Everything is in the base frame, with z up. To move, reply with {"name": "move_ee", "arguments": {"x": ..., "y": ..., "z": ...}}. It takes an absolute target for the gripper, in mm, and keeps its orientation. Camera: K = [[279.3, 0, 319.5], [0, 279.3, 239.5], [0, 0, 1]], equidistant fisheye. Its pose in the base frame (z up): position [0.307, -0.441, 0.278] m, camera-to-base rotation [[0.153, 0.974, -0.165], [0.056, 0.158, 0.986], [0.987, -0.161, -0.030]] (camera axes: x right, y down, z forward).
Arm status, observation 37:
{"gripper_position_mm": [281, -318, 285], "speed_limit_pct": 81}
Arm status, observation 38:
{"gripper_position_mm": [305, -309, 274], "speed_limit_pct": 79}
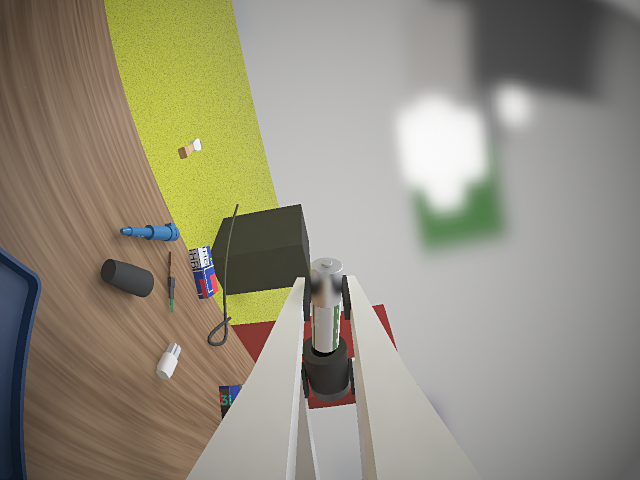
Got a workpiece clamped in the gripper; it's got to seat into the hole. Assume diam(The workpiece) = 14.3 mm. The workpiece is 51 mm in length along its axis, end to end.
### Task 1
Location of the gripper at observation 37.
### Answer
[281, -318, 285]
